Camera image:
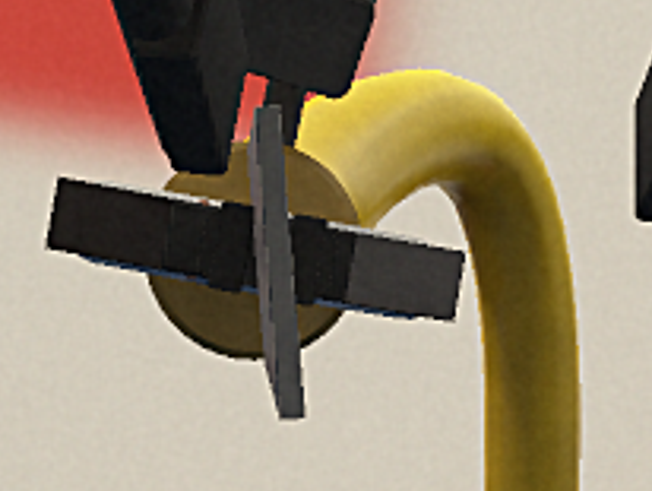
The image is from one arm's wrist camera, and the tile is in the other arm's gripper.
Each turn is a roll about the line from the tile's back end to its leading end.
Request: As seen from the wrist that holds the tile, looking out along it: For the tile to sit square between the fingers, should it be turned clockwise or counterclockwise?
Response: counterclockwise
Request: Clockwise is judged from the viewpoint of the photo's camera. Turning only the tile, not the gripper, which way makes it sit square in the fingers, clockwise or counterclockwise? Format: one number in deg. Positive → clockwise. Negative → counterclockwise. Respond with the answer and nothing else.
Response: 15
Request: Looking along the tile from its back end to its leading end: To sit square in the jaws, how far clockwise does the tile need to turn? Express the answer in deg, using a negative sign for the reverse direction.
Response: -15
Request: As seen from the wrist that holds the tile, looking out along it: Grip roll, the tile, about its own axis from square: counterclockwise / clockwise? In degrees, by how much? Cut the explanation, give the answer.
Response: 15° clockwise
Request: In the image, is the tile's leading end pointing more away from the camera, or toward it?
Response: toward
